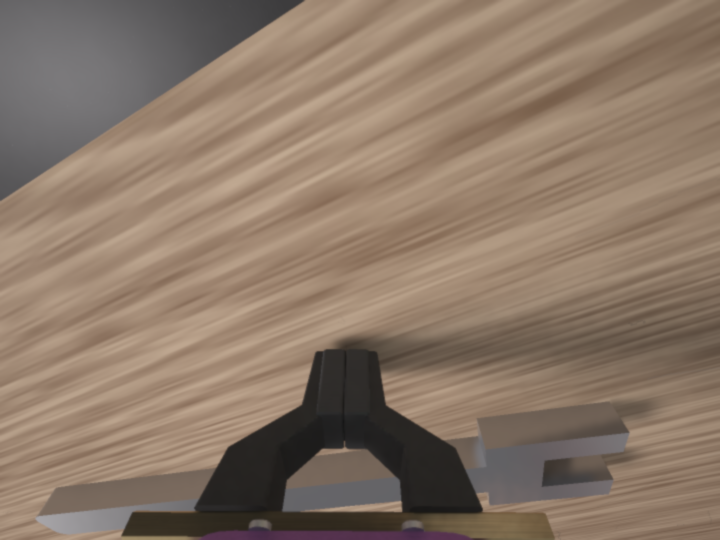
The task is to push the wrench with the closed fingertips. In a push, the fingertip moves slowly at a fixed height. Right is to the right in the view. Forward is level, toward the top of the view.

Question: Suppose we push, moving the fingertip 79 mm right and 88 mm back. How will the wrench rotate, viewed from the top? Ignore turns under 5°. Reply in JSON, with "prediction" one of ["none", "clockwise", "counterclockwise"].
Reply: {"prediction": "clockwise"}

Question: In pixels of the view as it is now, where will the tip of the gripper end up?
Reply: [503, 482]

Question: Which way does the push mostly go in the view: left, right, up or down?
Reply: right
